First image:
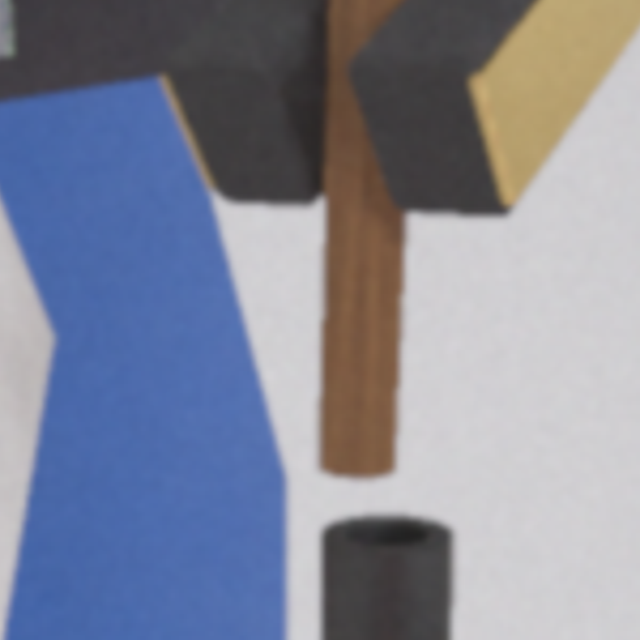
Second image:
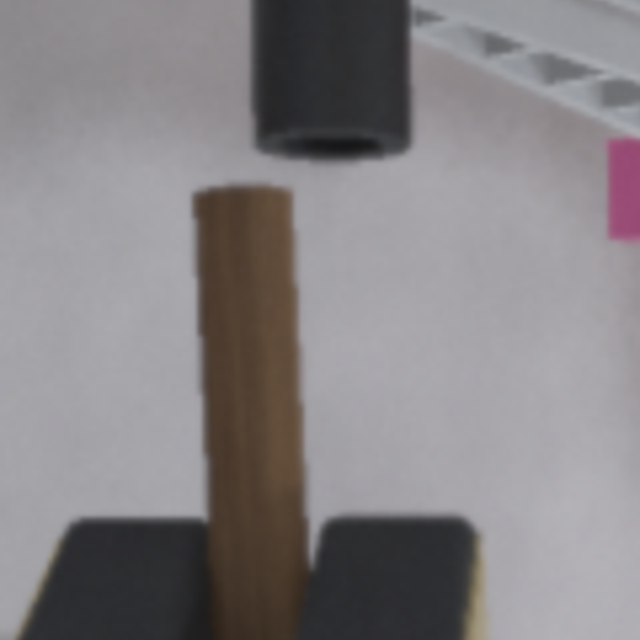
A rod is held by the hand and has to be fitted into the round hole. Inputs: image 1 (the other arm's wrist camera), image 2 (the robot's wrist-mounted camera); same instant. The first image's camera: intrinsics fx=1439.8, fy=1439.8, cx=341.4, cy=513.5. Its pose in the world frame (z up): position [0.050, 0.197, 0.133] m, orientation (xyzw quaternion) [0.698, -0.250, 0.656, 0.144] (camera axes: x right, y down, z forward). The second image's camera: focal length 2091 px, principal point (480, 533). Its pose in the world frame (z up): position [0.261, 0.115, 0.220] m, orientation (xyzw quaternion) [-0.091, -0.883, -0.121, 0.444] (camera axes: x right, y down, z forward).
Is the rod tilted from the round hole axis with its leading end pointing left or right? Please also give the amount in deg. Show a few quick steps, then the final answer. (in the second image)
Leading end at (242, 193)
20 mm back along its center line: (256, 487)
If it were straight, that would be at (244, 488)
The difference has a component of 11.8 px right
At about 14.84 px/mm, that's 11.8 / 14.84 = 0.8 mm
Its tail end leans asin(0.8 / 20) = 2° that way, so its leading end points left
Final answer: 2 degrees left
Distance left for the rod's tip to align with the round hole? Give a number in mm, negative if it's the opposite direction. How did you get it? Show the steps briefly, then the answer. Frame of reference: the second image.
Leading end at (242, 193), round hole at (332, 146)
Gap along the axis ≈ 3.9 mm
Pushed straight in, it lands at (242, 137)
Its miss has a component of 89.9 px left
Scale that way ≈ 14.6 px/mm
Offset = 89.9 / 14.6 = 6.2 mm
Final answer: -6.2
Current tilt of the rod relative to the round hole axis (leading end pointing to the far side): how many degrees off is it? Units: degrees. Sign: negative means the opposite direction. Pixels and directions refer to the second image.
0
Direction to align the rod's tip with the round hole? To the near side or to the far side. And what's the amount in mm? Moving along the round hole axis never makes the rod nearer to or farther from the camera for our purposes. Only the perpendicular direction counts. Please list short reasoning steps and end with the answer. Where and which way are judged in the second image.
The second image: leading end at (242, 193), round hole at (332, 146)
The first image: leading end at (356, 468), round hole at (387, 532)
Let g be the gap along the axis, d the offset away from the second image's camera, and s the offset to the right in the second image
s ≈ -6.2 mm
In the second image it looks 3.2 mm out along the axis: 0.98 g + 0.2 d = 3.2
In the first image it looks -2.7 mm across the axis (right is positive): -0.67 d + 0.74 s = -2.7
Solving: g = 3.8 mm, d = -2.8 mm
Final answer: 2.8 mm to the far side
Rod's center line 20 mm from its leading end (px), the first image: (365, 232)
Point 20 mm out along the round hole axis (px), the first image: (389, 289)
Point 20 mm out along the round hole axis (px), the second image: (334, 433)
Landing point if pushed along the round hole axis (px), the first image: (356, 511)
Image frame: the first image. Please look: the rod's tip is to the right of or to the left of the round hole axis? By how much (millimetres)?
2.6 mm left
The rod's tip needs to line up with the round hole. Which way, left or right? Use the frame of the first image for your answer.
Right
